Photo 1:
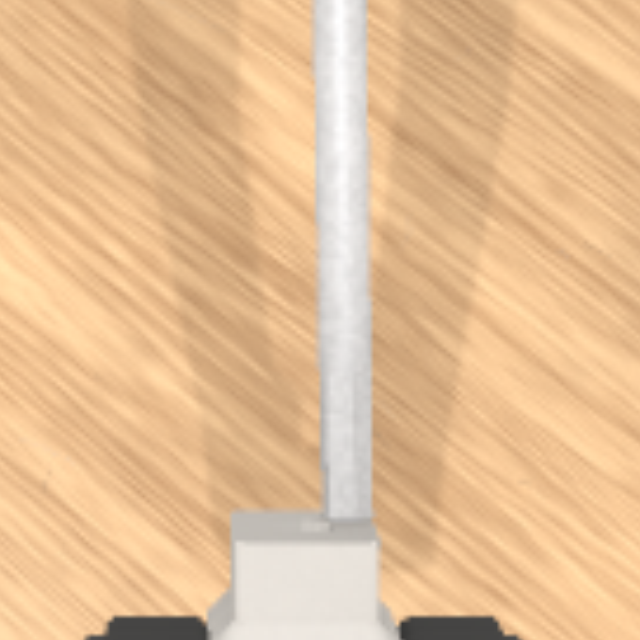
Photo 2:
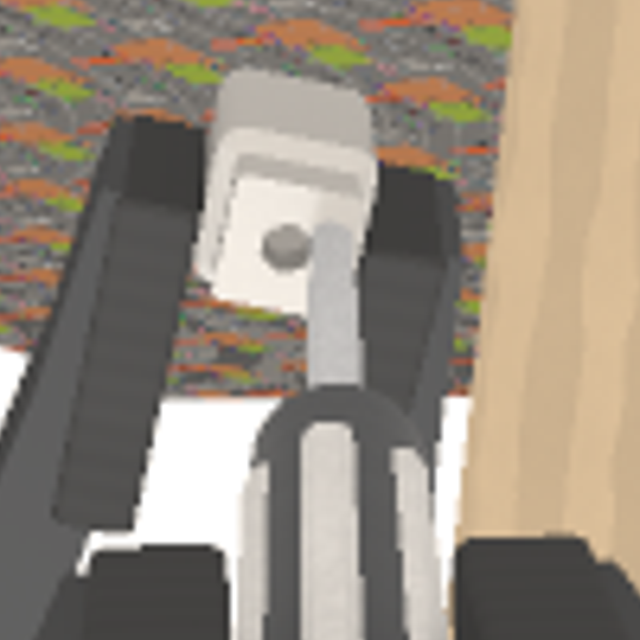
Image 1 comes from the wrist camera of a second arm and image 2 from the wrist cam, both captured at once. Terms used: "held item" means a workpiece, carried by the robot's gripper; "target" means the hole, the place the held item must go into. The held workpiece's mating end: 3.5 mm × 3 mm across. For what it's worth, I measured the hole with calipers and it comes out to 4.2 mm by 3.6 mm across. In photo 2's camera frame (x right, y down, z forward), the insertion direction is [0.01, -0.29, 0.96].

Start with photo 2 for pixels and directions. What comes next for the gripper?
Twist the workpiece 13° clockwise, as seen from its rear end. Move the workpiece 3 mm left and 1 mm to the far side. Then slide it straight in.
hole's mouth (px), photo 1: (302, 526)
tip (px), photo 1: (347, 519)
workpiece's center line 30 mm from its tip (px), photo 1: (340, 68)
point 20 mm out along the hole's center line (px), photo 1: (304, 224)
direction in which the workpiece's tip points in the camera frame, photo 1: [0.02, 1.00, 0.07]
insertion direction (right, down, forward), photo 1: [0.00, 1.00, 0.10]
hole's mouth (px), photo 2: (286, 248)
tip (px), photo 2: (330, 240)
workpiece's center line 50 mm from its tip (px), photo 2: (339, 518)
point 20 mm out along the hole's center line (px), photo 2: (289, 351)
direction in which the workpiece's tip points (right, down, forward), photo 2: [0.02, -0.26, 0.96]
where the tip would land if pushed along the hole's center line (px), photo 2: (330, 239)
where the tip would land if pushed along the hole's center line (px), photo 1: (347, 522)

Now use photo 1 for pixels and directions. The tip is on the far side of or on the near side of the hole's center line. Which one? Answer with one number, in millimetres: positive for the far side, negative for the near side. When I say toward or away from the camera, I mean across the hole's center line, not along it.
+2
